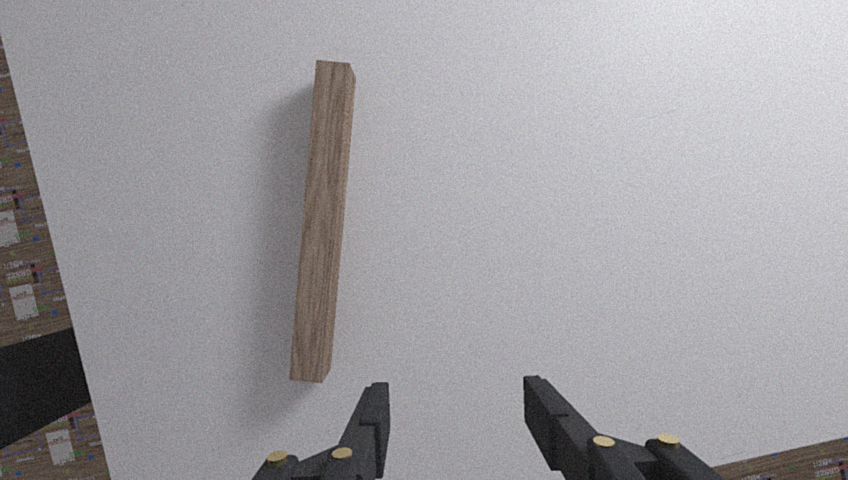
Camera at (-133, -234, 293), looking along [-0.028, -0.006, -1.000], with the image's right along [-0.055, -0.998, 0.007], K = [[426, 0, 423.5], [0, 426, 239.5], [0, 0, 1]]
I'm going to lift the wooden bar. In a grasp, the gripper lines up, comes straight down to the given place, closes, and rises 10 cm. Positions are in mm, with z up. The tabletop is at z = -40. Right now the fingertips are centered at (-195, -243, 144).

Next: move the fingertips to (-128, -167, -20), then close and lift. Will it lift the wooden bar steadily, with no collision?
Yes

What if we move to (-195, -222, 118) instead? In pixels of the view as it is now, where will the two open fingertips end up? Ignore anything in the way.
(342, 382) and (456, 377)

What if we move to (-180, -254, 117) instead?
(419, 338) and (532, 334)
